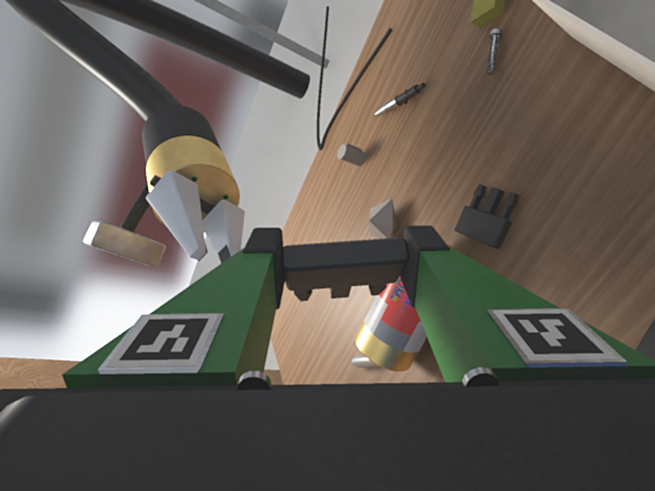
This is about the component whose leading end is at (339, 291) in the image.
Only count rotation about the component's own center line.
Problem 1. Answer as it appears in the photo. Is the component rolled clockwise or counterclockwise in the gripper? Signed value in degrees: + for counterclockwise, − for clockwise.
+4
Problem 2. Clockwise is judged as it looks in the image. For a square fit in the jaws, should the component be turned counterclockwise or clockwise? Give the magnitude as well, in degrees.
Clockwise, 4°
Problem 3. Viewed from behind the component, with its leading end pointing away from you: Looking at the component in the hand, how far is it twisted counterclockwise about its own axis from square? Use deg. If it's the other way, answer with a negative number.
+4
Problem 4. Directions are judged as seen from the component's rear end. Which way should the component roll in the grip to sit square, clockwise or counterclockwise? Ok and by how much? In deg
Clockwise, 4°
